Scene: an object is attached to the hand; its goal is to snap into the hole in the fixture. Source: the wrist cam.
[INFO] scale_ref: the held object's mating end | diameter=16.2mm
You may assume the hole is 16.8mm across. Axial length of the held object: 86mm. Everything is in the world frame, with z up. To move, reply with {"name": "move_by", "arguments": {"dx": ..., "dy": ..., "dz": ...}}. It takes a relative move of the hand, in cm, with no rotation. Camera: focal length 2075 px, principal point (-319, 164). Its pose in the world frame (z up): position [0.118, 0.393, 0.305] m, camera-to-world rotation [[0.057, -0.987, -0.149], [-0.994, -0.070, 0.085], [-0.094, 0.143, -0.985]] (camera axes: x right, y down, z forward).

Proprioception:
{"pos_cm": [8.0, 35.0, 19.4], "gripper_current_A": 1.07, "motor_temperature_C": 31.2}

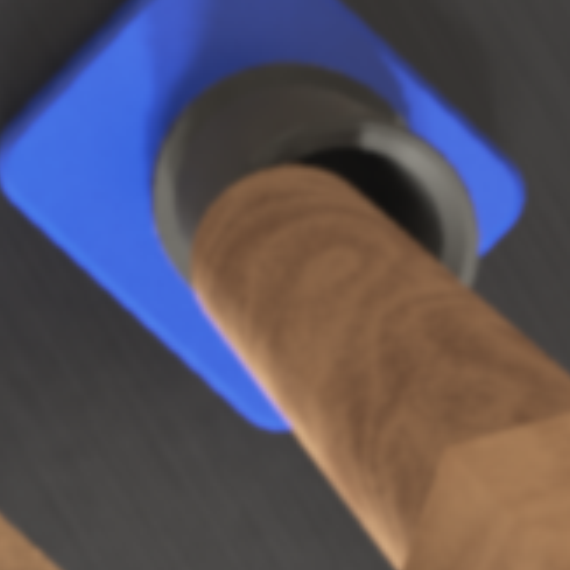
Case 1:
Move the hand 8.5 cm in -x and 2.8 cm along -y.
{"name": "move_by", "arguments": {"dx": -8.5, "dy": -2.8, "dz": 0.0}}
